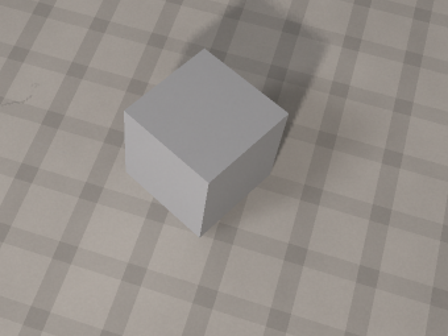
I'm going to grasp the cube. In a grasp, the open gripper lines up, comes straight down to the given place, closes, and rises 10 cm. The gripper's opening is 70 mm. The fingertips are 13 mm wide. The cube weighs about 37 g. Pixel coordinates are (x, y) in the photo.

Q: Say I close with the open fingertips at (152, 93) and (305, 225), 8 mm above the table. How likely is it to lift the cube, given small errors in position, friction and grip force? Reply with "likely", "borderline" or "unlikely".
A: likely
